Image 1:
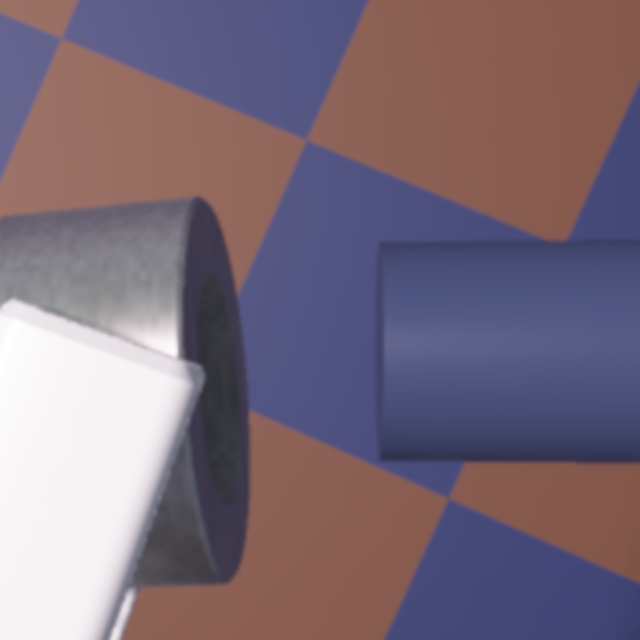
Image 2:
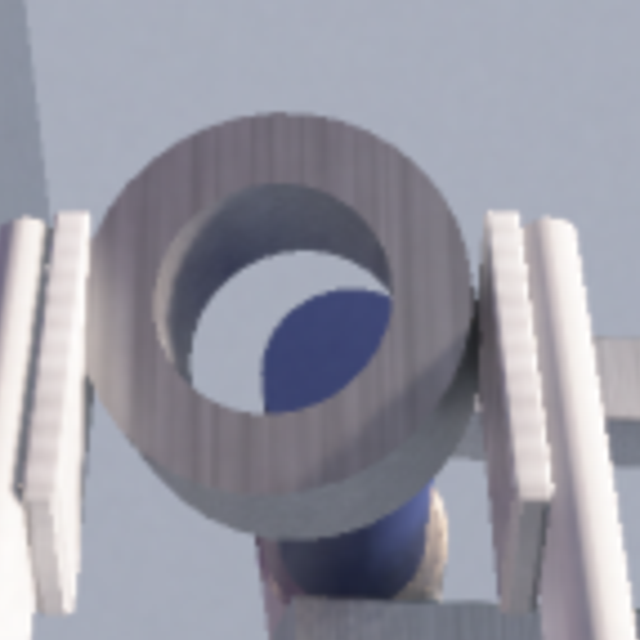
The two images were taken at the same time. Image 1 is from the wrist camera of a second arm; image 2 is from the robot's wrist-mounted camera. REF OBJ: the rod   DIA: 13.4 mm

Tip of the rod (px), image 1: (379, 351)
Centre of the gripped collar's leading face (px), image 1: (219, 389)
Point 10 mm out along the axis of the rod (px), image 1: (215, 351)
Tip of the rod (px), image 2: (352, 373)
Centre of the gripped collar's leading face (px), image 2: (299, 356)
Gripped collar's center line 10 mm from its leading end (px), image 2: (279, 310)
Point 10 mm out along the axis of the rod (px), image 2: (352, 321)
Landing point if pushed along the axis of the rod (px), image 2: (302, 406)
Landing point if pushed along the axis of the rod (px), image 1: (377, 389)
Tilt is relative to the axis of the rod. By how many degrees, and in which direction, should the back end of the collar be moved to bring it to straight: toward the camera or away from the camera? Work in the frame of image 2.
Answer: 4°, away from the camera
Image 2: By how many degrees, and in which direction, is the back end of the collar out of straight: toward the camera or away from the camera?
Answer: 4°, toward the camera
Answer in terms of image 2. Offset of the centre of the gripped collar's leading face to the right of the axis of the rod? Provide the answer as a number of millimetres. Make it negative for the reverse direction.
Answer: -4
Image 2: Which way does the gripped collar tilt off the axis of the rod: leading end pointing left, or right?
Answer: Right
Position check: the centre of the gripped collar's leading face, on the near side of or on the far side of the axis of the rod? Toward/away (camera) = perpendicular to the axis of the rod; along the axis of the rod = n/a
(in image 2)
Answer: Near side
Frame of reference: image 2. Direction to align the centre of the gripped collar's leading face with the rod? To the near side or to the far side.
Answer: Far side
